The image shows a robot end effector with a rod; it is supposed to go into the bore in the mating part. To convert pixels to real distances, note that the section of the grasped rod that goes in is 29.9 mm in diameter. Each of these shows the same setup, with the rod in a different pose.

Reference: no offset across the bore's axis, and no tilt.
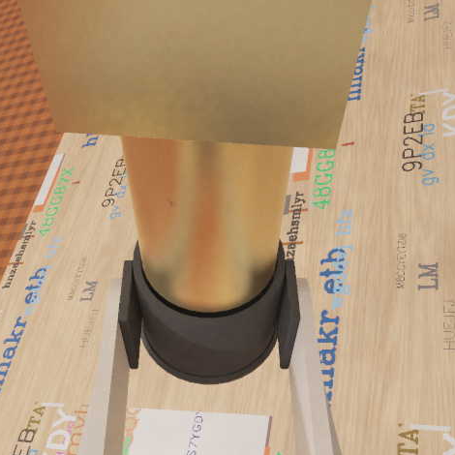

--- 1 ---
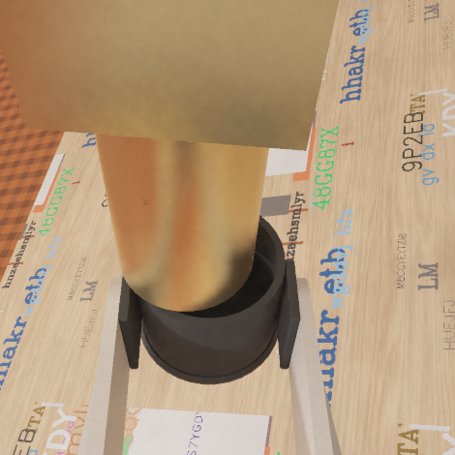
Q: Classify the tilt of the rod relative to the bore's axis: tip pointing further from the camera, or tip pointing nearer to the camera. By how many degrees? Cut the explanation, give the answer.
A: Further, 0.2°

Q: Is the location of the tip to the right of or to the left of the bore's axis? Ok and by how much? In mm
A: Left, 5.1 mm

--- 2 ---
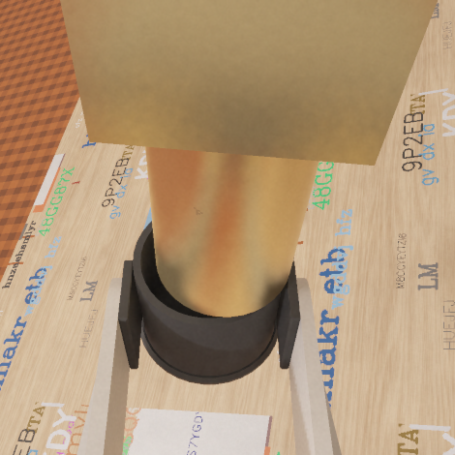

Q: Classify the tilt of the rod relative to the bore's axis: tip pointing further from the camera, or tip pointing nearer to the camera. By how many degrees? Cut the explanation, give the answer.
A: Further, 1.3°

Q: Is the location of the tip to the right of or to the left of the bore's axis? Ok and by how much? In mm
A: Right, 3.2 mm

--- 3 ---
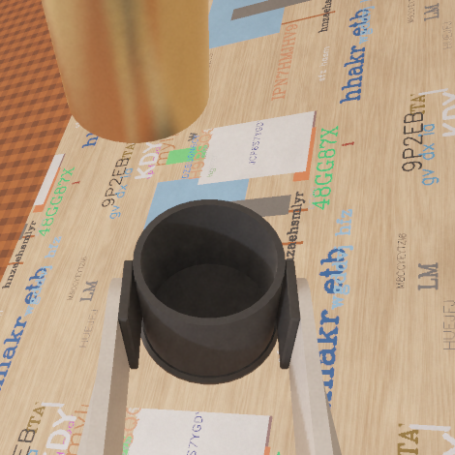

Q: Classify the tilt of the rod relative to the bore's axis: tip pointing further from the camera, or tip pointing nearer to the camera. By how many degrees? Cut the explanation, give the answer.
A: 0.0°

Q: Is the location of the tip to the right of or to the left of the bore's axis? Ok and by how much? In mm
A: Left, 12.5 mm

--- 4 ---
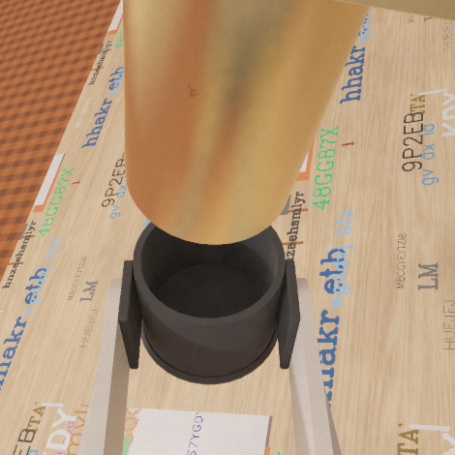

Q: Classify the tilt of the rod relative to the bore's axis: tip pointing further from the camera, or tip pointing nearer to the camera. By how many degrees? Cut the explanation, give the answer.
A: Further, 6.8°

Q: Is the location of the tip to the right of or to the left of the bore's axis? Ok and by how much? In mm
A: Left, 0.1 mm

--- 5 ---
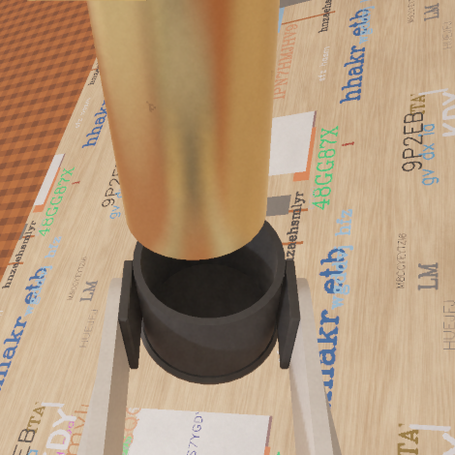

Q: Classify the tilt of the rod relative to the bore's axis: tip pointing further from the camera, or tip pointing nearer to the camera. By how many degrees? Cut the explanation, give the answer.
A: Nearer, 8.1°

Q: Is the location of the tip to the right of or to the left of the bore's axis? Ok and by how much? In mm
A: Left, 2.6 mm

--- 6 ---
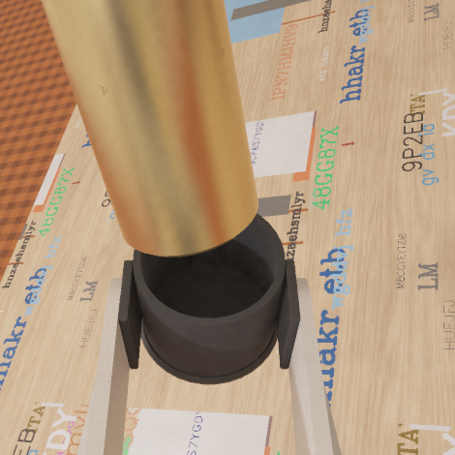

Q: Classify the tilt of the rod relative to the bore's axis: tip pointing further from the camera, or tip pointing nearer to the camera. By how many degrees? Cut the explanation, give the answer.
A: Nearer, 19.4°

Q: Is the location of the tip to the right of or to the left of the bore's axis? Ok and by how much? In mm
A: Left, 3.8 mm

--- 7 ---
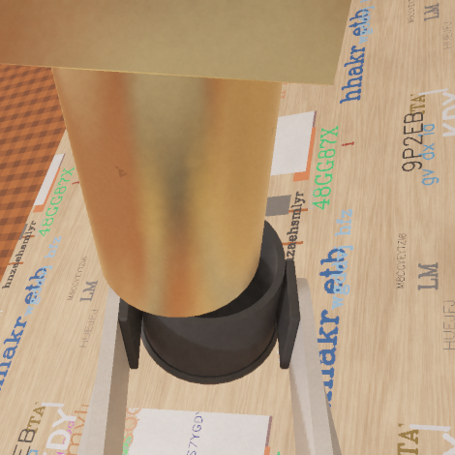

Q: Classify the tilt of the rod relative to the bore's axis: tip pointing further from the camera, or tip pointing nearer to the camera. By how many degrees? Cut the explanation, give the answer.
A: Nearer, 1.4°

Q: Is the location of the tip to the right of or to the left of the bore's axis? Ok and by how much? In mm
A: Left, 5.9 mm
